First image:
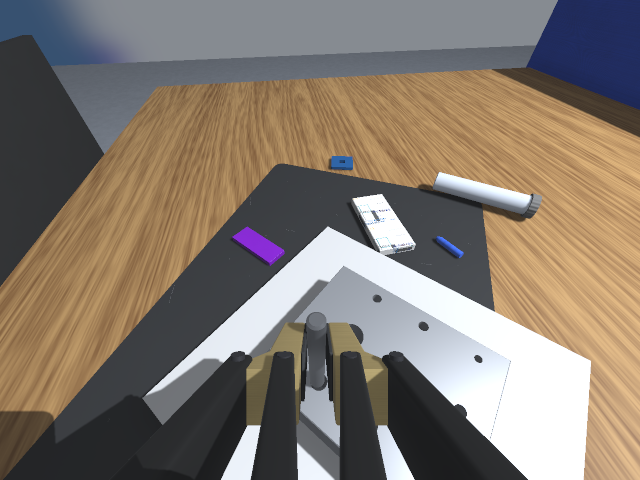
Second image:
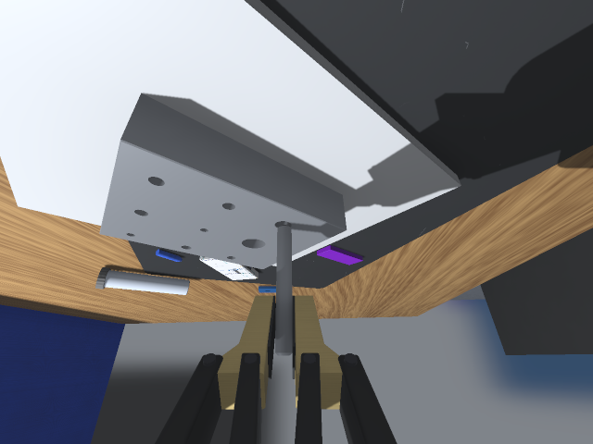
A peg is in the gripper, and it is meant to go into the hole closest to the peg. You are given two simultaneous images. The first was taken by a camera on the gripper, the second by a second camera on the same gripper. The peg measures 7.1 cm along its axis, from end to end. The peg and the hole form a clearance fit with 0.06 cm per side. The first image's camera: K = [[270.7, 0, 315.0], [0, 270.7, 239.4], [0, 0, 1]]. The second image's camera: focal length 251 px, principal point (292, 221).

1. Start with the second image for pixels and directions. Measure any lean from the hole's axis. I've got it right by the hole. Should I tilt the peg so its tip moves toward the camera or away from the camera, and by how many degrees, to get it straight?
Tip away from the camera, 2°
